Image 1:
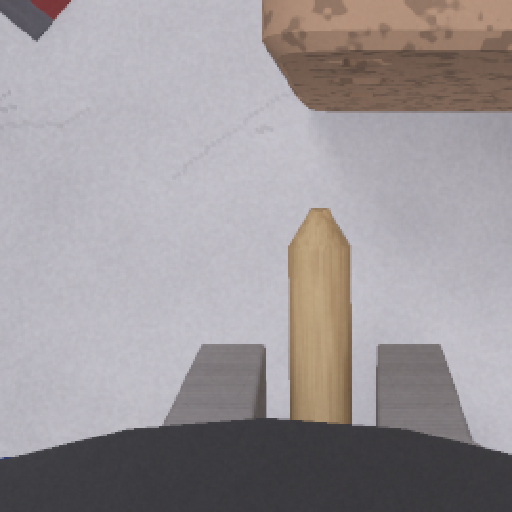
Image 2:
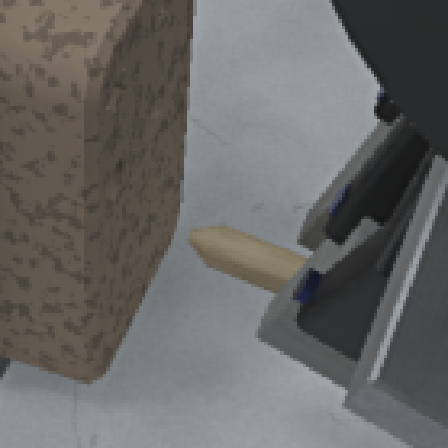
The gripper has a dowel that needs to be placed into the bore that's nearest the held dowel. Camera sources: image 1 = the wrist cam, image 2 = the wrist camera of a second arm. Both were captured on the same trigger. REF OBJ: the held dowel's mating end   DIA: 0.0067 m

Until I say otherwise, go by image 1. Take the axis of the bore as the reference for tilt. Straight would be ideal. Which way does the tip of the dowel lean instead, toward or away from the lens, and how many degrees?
Toward the lens, 8°
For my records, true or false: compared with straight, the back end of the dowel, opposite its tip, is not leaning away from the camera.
False
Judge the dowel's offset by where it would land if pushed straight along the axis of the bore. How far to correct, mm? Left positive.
-4.4 mm
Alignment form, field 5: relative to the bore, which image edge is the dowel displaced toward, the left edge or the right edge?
Left edge
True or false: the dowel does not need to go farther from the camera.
True
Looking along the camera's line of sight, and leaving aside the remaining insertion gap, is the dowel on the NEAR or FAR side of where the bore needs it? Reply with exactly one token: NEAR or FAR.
FAR
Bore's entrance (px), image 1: (360, 81)
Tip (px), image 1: (319, 209)
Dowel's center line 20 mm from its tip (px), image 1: (320, 390)
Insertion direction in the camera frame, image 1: [0.00, -1.00, 0.05]
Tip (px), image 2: (190, 235)
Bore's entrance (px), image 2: (115, 182)
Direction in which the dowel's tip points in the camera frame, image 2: [-0.92, -0.38, 0.11]
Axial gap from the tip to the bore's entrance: 13.8 mm
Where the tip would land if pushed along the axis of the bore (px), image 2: (104, 209)
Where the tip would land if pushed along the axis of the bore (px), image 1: (319, 82)
